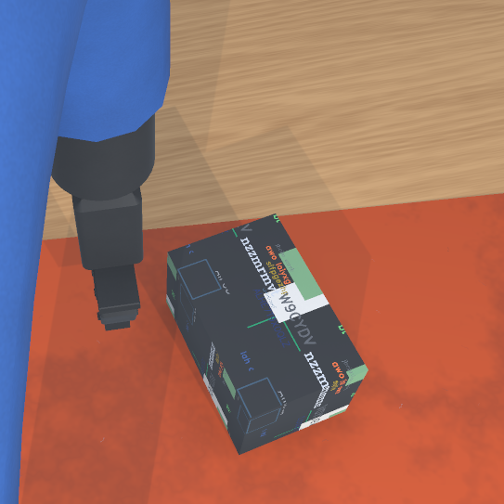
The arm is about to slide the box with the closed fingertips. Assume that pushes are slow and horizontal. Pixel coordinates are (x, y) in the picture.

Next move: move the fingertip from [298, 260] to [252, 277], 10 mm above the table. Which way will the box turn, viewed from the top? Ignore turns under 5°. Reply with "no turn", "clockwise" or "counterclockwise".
counterclockwise
